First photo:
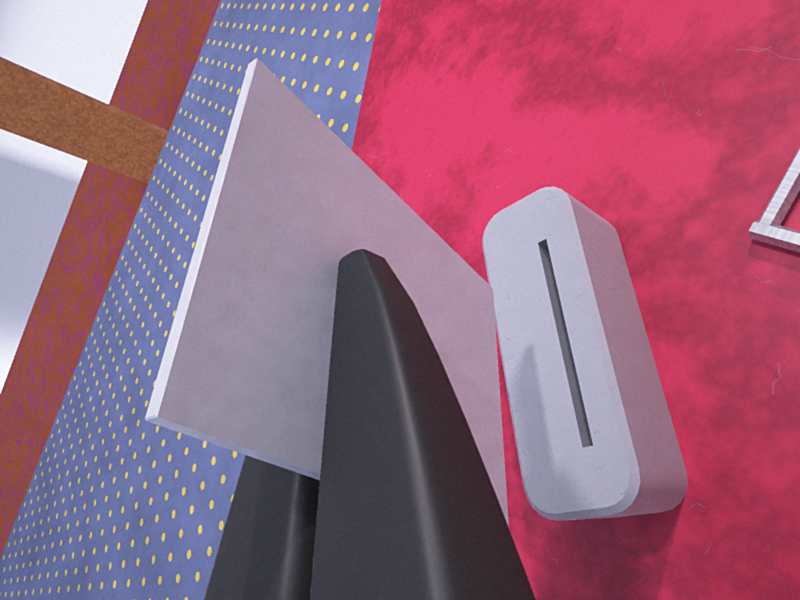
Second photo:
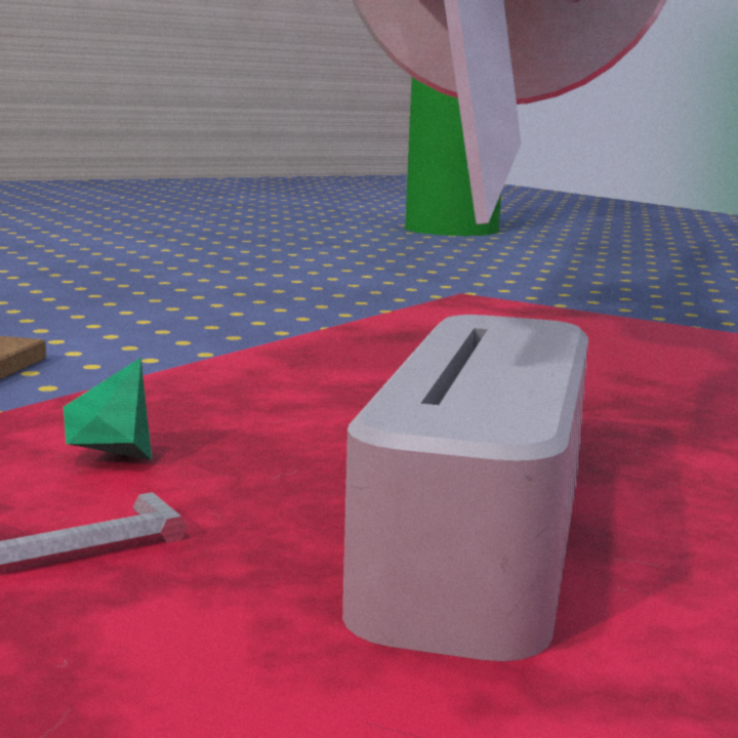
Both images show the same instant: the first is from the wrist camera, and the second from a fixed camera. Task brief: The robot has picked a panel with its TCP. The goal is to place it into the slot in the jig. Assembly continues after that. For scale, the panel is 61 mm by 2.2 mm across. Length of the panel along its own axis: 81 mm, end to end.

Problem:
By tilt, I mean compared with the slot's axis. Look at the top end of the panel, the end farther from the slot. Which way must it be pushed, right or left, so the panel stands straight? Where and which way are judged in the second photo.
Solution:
Right

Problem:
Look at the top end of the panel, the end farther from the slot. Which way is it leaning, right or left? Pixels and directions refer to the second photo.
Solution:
Left

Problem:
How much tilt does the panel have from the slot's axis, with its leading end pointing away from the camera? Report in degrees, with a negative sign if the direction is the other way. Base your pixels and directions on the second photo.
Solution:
+9.5

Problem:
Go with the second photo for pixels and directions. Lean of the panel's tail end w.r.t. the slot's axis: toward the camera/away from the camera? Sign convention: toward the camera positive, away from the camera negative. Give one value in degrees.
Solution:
+9.5

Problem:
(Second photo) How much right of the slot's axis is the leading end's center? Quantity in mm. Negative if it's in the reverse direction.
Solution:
+6.3

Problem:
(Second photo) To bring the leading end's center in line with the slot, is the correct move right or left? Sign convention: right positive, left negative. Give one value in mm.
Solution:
-6.3

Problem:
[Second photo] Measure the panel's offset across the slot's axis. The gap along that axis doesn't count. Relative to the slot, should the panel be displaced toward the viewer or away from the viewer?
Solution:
Toward the viewer

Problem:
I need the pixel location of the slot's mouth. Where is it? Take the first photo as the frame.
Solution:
(563, 335)

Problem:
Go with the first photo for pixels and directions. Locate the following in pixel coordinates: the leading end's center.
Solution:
(496, 400)

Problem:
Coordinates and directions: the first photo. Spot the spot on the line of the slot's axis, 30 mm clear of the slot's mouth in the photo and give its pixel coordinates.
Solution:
(500, 312)

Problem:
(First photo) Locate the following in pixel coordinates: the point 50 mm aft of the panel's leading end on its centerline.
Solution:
(359, 303)

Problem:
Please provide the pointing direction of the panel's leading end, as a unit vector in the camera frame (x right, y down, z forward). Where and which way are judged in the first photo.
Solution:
[0.59, 0.45, 0.67]

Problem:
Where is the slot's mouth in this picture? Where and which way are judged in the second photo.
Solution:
(458, 361)

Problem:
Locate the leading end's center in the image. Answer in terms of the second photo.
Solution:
(501, 179)

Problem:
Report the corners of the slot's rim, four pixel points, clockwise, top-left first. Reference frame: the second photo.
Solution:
(473, 328), (488, 329), (438, 405), (420, 403)

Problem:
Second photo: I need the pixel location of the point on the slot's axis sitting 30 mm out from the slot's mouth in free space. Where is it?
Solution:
(467, 200)

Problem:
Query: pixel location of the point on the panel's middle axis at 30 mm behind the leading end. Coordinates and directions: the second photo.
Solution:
(481, 24)

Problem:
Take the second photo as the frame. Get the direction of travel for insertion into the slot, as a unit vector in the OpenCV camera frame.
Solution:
[-0.03, 0.97, 0.25]

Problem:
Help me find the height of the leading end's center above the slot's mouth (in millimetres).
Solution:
32.5 mm

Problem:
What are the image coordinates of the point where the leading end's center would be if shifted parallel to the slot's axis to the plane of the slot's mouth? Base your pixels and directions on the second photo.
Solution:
(492, 338)

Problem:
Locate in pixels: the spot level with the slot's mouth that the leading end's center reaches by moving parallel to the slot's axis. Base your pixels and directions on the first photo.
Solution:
(567, 413)

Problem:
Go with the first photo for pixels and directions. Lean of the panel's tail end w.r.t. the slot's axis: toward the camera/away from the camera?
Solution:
Toward

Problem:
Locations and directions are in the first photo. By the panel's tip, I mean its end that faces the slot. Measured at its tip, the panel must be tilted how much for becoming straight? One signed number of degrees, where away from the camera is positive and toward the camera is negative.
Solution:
-3.1°
